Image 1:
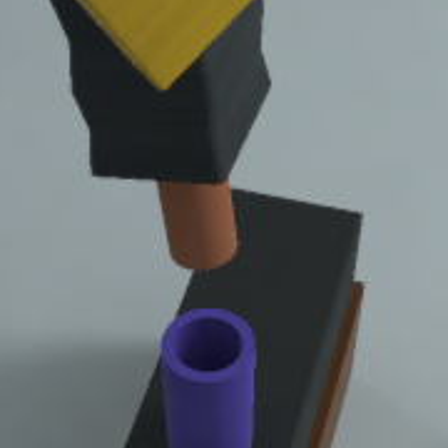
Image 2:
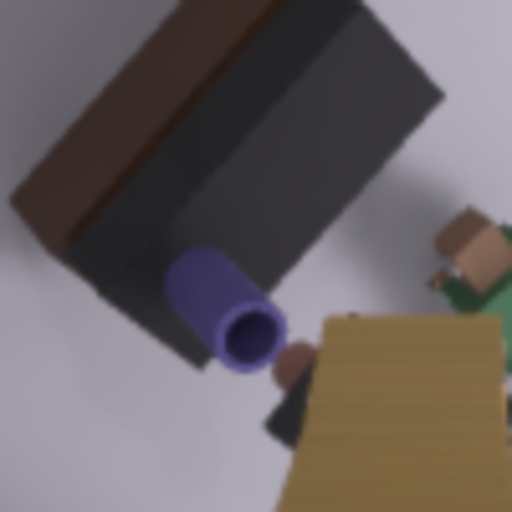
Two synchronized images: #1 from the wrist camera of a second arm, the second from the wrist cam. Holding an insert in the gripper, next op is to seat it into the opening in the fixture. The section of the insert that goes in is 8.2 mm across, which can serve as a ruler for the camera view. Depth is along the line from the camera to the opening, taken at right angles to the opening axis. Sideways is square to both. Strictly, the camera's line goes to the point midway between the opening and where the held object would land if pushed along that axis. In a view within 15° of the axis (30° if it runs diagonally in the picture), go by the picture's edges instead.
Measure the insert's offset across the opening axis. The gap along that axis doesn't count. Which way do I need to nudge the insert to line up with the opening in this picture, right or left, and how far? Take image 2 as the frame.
Left, 1.9 mm
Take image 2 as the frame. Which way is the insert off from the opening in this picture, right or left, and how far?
Right, 1.9 mm
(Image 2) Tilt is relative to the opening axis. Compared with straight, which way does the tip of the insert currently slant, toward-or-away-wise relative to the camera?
Away from the camera
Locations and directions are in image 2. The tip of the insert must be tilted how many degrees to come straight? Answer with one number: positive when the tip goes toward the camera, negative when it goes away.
+10°
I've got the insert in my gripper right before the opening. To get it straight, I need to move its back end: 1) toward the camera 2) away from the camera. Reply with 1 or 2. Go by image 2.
2
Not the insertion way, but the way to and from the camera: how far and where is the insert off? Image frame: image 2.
1.1 mm too close to the camera
